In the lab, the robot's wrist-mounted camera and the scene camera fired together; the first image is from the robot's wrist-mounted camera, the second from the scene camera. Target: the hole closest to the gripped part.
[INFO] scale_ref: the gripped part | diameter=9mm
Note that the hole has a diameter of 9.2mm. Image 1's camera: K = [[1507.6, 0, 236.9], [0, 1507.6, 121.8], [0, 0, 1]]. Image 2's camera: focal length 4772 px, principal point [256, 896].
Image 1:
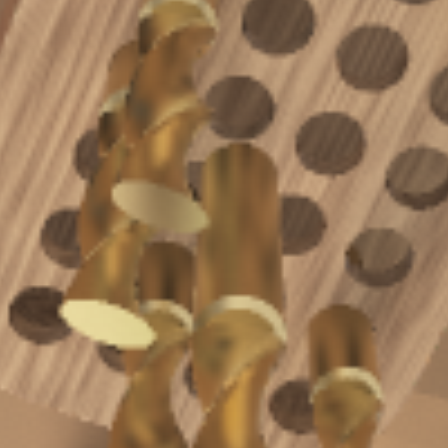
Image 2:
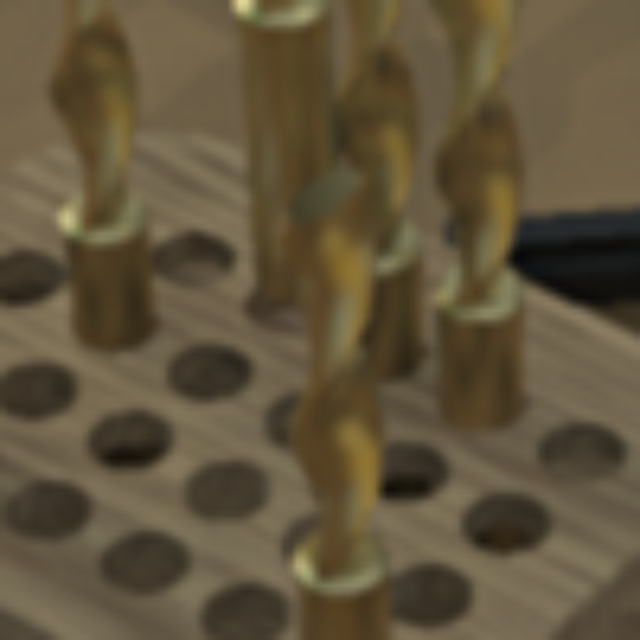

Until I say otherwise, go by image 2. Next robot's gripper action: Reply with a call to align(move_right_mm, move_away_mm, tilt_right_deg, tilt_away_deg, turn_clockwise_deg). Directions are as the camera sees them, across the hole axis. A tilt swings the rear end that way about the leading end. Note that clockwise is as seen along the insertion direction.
align(-0.1, 0.1, 0, 0, 0)
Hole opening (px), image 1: [238, 109]
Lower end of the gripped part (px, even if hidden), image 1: [238, 174]
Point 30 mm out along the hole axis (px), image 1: [238, 220]
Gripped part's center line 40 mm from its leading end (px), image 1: [238, 370]
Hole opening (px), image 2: [306, 421]
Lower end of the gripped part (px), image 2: [298, 278]
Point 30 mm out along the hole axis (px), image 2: [293, 191]
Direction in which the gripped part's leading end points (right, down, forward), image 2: [0.05, 0.67, 0.74]
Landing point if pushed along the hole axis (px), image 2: [307, 421]
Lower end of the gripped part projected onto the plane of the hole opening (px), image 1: [238, 108]
